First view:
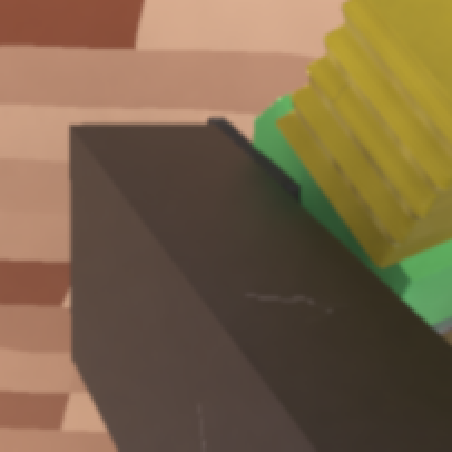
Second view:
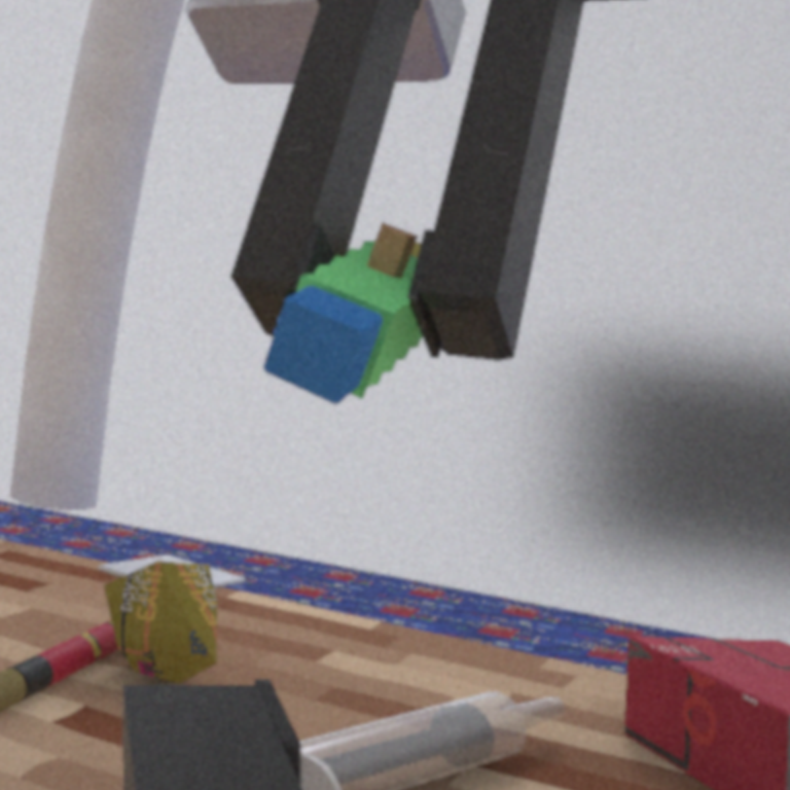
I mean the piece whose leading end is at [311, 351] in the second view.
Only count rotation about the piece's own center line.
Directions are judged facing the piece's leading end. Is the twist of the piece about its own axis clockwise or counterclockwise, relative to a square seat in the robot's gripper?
Clockwise

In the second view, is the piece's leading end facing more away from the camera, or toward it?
Toward
